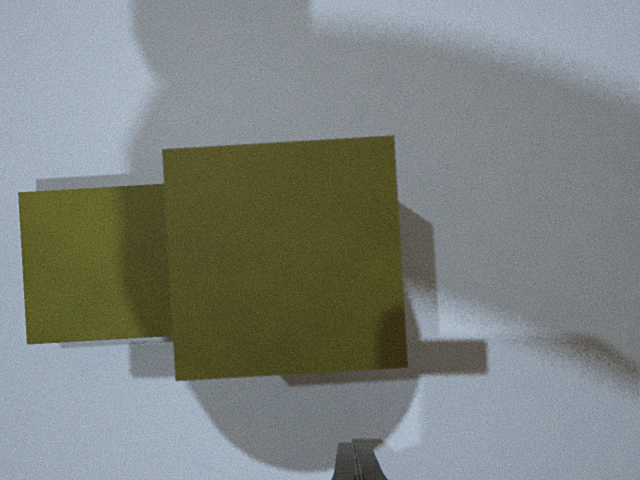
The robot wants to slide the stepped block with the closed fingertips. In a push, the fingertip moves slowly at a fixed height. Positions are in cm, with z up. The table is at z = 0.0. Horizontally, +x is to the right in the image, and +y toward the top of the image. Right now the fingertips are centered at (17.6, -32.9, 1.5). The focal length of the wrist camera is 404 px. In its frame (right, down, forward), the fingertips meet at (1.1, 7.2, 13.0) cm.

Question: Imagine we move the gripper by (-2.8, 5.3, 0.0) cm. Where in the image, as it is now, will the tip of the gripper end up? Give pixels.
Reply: (266, 296)

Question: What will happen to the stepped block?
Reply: It slides along with almost no turn.
